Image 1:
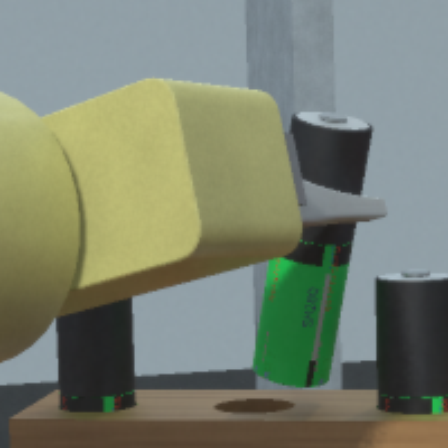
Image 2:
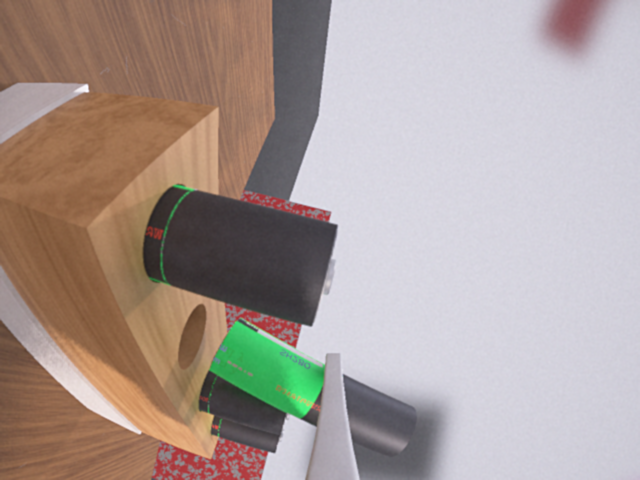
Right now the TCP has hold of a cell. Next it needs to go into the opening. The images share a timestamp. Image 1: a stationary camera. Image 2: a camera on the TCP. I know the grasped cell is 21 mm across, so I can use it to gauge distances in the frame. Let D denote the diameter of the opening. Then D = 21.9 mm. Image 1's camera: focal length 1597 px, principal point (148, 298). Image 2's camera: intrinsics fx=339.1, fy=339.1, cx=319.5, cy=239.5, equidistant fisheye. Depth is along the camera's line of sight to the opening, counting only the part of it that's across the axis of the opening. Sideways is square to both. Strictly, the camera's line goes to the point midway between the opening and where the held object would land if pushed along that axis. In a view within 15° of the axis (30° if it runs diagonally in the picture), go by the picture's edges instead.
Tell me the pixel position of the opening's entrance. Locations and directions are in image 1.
(254, 405)

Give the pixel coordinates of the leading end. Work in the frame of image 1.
(290, 373)

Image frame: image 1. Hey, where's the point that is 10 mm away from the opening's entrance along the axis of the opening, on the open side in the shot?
(253, 369)

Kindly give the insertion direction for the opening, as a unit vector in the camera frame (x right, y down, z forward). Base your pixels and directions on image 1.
[0.04, 0.99, 0.11]

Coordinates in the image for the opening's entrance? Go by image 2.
(193, 336)

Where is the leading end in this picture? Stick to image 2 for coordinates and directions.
(224, 343)

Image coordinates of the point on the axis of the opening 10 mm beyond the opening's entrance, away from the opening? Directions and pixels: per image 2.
(222, 346)

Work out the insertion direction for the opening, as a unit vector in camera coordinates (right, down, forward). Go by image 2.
[-0.97, -0.25, 0.03]

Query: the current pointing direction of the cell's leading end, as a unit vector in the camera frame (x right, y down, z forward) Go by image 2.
[-0.87, -0.49, 0.01]

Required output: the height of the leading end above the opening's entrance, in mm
7.9 mm

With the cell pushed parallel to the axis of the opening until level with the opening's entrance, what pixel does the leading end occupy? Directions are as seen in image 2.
(203, 336)

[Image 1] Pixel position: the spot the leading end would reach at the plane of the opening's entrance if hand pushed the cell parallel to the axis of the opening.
(291, 402)

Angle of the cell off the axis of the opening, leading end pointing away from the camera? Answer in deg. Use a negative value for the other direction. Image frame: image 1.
11

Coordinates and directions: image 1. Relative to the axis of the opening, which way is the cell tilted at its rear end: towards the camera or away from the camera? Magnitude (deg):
towards, 11°

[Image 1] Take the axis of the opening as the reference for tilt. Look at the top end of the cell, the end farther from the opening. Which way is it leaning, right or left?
Right

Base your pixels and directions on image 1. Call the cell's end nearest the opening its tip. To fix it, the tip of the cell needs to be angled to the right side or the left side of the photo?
It needs to be angled to the right side.

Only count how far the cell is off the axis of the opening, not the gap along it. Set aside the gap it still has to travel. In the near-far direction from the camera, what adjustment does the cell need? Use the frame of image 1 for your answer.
Move it nearer the camera.

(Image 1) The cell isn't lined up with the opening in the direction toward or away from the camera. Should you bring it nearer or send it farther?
Nearer

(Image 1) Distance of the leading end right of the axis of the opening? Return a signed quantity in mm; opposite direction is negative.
10.0

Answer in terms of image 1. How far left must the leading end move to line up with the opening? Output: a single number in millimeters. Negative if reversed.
10.0
